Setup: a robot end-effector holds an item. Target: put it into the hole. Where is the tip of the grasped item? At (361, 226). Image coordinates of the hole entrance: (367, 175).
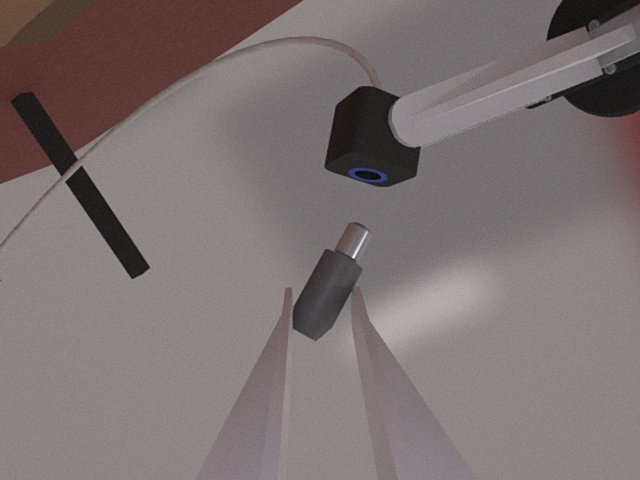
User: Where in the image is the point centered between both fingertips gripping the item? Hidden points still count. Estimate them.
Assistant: (322, 302)
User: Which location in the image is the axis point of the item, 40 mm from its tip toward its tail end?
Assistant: (309, 323)
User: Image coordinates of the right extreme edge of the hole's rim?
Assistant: (381, 177)
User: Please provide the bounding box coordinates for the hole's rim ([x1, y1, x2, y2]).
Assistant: [354, 170, 381, 180]
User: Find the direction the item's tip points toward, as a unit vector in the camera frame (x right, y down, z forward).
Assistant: [0.48, -0.86, 0.17]
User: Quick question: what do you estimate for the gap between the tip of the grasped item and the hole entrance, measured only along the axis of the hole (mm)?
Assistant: 20.2 mm
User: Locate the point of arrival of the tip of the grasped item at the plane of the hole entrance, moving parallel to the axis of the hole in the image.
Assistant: (370, 174)
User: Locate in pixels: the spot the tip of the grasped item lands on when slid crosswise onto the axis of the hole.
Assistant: (358, 226)
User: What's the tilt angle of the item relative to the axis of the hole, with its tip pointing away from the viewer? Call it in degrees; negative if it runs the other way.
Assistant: +1.1
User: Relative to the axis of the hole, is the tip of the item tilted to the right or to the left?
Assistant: right
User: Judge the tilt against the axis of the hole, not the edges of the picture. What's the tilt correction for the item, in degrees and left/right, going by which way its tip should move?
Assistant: 18.2° left
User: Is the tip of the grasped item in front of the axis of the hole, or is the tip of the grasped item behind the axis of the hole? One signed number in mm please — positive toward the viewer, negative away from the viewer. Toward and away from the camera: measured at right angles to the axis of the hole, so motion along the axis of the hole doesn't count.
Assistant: +1.3
